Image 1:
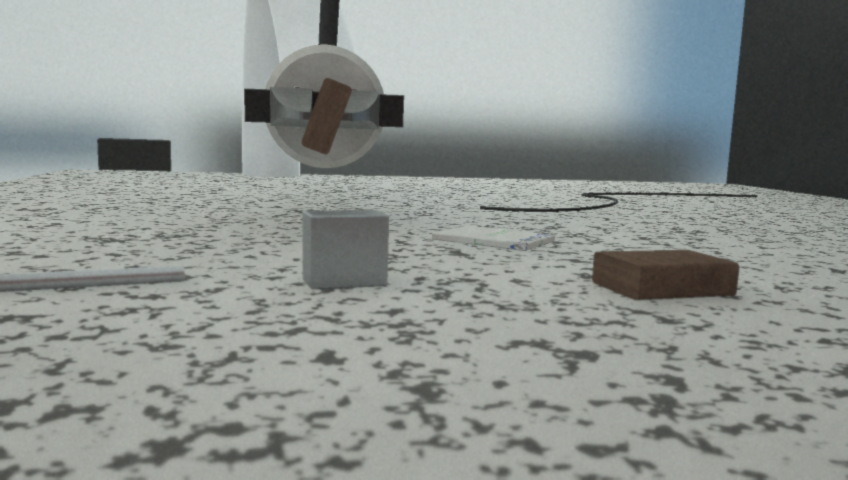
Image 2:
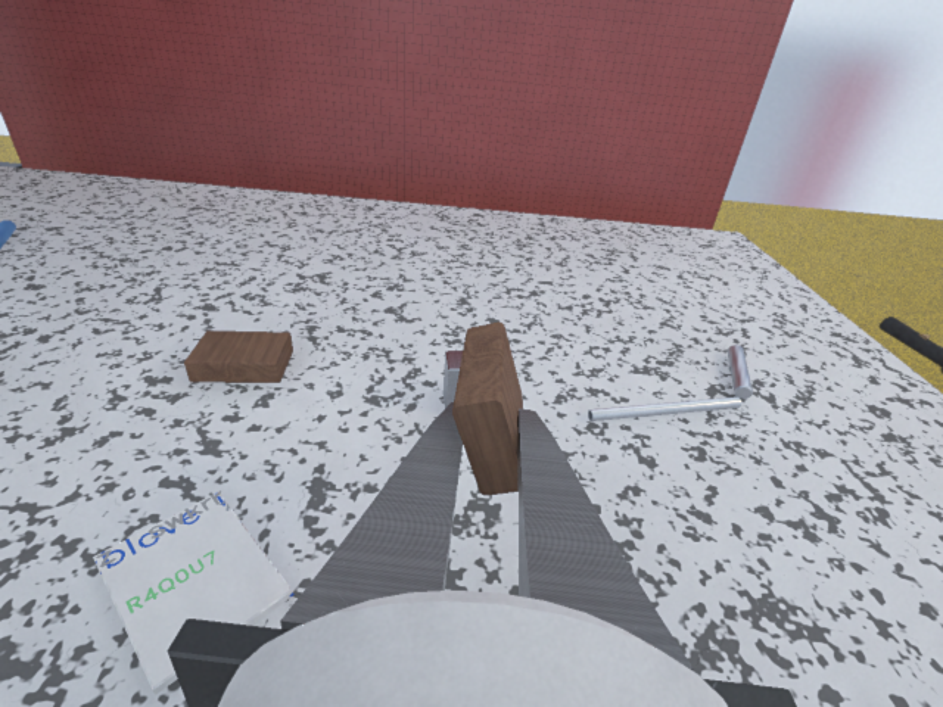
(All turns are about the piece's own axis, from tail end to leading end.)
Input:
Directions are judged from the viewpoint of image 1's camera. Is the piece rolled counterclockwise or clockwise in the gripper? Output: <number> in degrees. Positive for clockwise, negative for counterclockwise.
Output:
19

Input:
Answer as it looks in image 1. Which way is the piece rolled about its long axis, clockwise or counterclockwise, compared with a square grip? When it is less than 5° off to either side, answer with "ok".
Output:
clockwise

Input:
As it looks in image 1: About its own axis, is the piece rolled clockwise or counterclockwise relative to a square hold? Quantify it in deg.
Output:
clockwise, 19°
